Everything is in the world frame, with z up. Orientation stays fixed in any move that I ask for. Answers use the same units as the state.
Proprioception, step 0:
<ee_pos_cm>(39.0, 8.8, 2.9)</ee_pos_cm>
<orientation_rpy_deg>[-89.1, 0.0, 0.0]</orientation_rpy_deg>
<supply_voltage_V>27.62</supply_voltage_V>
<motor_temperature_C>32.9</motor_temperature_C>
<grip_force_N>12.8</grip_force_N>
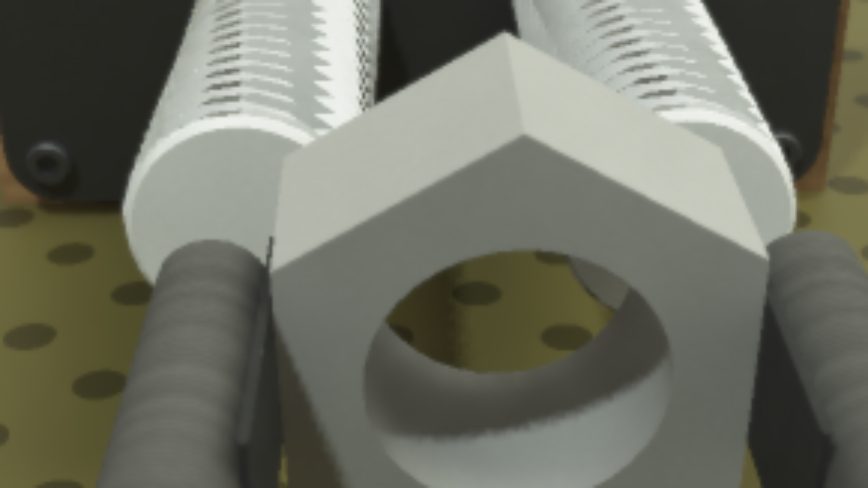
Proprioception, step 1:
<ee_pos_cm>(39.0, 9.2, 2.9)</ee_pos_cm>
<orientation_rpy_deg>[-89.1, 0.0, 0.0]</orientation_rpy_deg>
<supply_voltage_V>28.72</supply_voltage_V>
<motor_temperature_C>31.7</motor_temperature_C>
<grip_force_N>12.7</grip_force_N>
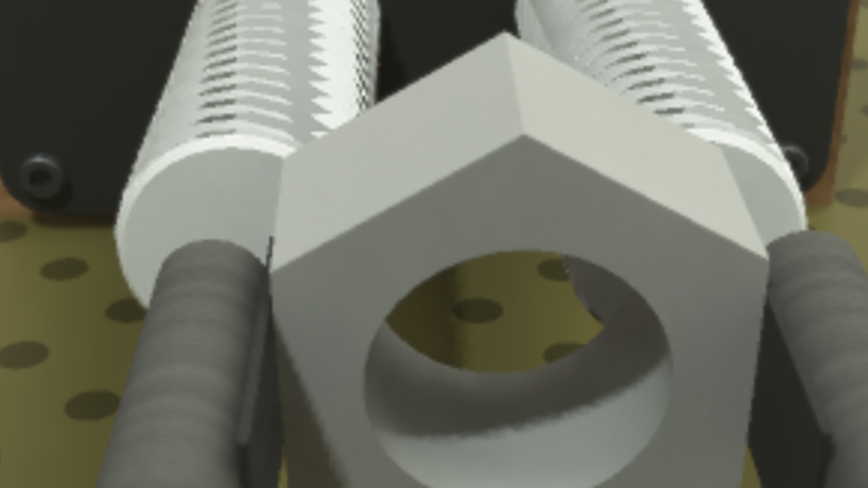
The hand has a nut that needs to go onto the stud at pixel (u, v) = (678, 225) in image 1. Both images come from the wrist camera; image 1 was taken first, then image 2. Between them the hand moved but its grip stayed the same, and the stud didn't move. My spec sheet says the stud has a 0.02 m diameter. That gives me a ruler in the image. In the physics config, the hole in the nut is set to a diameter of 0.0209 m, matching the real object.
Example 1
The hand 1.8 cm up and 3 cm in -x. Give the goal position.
(36.0, 9.2, 4.7)
